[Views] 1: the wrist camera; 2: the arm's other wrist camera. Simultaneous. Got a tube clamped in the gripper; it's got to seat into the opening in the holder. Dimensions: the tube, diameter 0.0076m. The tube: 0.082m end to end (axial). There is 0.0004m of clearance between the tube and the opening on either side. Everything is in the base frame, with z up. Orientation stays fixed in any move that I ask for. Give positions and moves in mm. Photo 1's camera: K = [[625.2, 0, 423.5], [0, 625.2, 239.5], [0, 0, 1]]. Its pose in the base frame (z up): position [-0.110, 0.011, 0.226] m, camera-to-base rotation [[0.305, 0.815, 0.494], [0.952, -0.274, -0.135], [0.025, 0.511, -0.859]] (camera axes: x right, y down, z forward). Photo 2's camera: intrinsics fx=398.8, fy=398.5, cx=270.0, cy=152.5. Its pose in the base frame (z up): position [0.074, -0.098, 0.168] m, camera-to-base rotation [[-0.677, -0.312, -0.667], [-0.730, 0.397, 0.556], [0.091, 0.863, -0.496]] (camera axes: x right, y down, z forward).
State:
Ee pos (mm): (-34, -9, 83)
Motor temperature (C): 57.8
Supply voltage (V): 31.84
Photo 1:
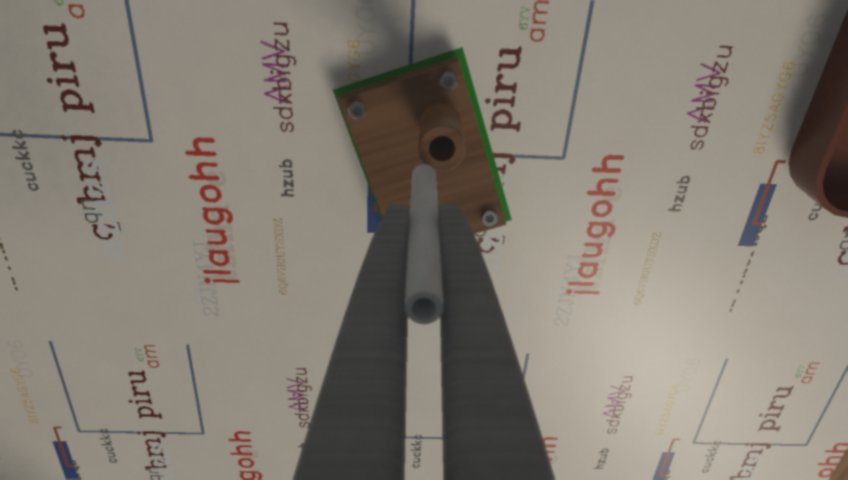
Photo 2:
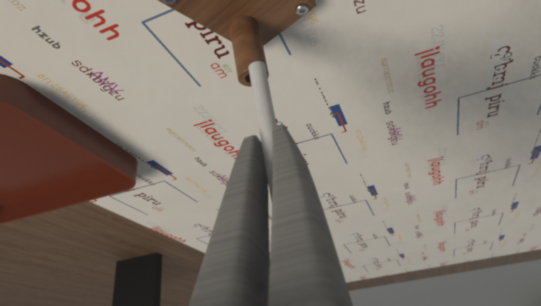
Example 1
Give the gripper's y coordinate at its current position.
-9 mm

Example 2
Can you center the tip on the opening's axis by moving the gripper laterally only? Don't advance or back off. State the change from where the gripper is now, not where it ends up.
(-6, 8, -1)
